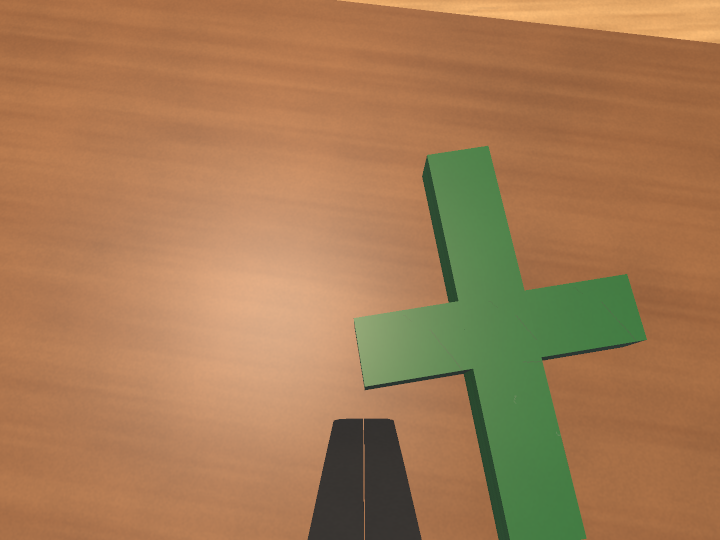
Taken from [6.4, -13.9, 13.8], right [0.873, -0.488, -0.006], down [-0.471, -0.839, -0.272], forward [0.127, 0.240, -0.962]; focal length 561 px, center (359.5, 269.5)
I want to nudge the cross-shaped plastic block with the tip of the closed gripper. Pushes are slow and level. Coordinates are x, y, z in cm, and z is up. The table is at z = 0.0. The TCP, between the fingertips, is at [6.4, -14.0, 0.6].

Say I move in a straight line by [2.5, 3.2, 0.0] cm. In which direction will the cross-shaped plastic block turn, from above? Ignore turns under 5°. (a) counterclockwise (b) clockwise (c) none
b
